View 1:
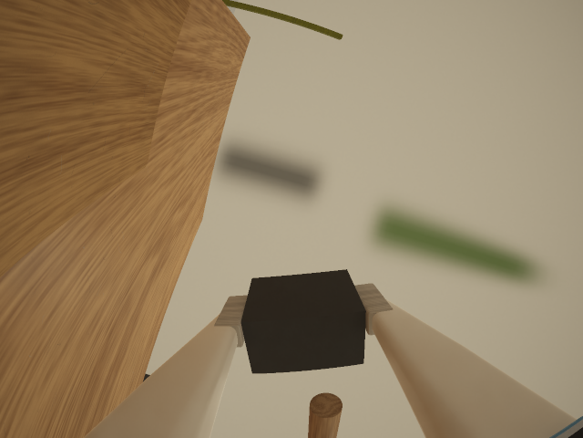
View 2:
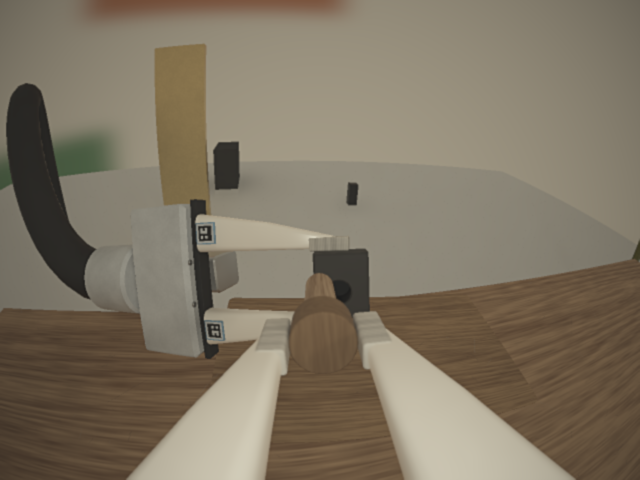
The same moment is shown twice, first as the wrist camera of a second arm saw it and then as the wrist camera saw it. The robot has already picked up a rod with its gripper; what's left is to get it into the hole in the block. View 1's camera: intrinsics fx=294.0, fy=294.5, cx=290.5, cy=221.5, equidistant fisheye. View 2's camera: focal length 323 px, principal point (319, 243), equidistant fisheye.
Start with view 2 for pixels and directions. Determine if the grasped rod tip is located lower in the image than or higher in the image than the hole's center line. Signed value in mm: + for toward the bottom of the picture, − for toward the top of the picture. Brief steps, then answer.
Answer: Tip at (319, 286), hole at (338, 292)
Gap along the axis ≈ 29.2 mm
Pushed straight in, it lands at (321, 277)
Its miss has a component of 15.3 px toward the top of the picture
Scale that way ≈ 1.47 px/mm
Offset = 15.3 / 1.47 = 10.4 mm
Final answer: -10.4
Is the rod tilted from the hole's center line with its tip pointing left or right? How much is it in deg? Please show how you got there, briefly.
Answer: Tip at (319, 286)
50 mm back along its center line: (321, 319)
If it were straight, that would be at (312, 310)
The difference has a component of 9.2 px right
At about 2.36 px/mm, that's 9.2 / 2.36 = 3.9 mm
Its rear end leans asin(3.9 / 50) = 4° that way, so its tip points left
Final answer: 4° left
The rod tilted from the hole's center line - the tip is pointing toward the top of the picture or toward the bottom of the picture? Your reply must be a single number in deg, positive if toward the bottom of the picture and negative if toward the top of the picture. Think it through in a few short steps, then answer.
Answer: Tip at (319, 286)
50 mm back along its center line: (321, 319)
If it were straight, that would be at (312, 310)
The difference has a component of 8.4 px toward the bottom of the picture
At about 2.24 px/mm, that's 8.4 / 2.24 = 3.8 mm
Its rear end leans asin(3.8 / 50) = 4° that way, so its tip points toward the top of the picture
Final answer: -4
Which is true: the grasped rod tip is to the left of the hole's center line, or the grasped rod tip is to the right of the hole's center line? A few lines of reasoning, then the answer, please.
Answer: Tip at (319, 286), hole at (338, 292)
Gap along the axis ≈ 29.2 mm
Pushed straight in, it lands at (321, 277)
Its miss has a component of 17.3 px left
Scale that way ≈ 1.51 px/mm
Offset = 17.3 / 1.51 = 11.5 mm
Final answer: left
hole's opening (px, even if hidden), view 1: (297, 348)
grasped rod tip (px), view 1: (326, 405)
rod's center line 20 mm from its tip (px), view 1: (323, 425)
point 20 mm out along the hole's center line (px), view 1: (300, 378)
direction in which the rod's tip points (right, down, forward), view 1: [-0.01, -0.95, -0.33]
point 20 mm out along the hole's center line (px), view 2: (339, 300)
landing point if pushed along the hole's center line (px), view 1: (324, 362)
